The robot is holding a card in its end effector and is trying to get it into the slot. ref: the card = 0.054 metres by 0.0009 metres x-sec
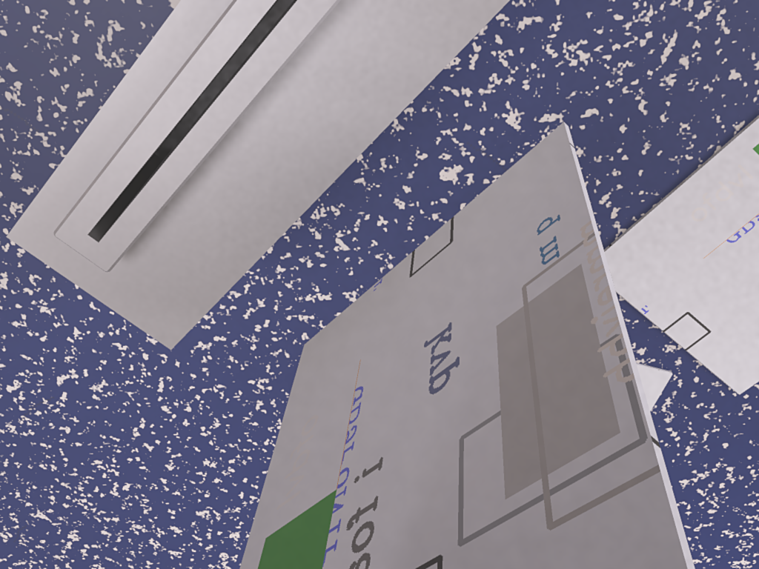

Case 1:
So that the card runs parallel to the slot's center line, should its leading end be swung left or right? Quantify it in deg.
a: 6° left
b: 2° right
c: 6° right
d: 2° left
d

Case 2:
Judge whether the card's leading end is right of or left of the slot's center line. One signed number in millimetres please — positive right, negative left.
36.1

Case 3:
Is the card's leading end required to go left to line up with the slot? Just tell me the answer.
Yes

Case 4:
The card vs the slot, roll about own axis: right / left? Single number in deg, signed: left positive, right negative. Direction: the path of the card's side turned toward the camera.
0

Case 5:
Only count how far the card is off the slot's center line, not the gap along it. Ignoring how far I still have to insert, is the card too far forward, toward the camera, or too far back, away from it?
It's too far back.

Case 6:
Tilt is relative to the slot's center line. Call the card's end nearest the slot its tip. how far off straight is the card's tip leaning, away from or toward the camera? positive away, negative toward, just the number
-4°

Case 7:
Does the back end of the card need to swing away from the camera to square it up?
No
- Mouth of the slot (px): (196, 111)
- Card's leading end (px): (421, 247)
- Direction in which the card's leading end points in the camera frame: [0.10, -0.56, 0.82]
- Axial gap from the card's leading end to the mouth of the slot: 3.3 mm
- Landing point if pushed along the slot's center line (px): (421, 237)
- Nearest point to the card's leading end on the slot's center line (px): (190, 119)
